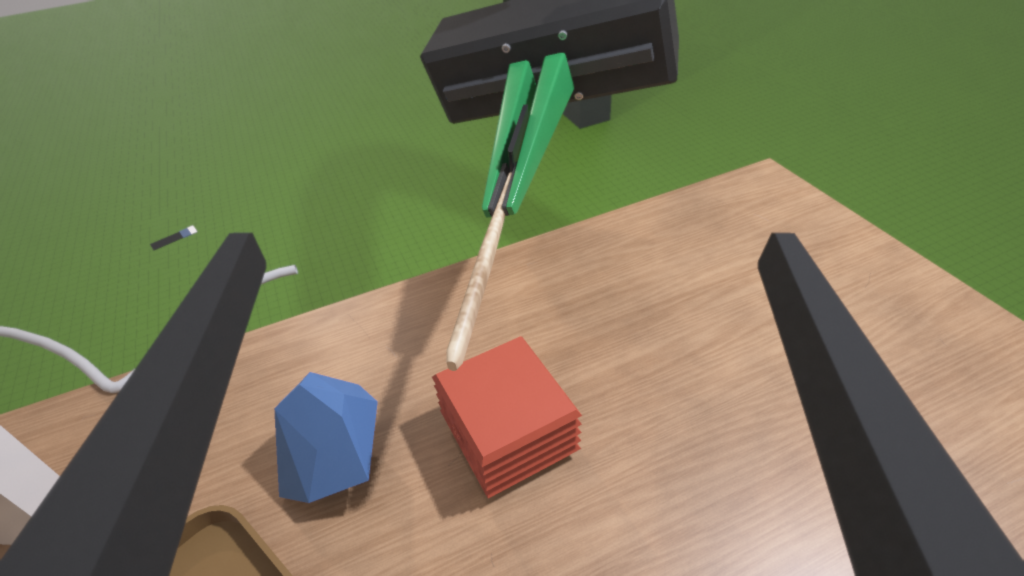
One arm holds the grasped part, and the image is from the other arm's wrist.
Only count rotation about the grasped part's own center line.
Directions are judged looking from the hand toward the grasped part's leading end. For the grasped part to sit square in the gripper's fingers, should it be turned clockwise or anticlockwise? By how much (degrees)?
Clockwise, 16°
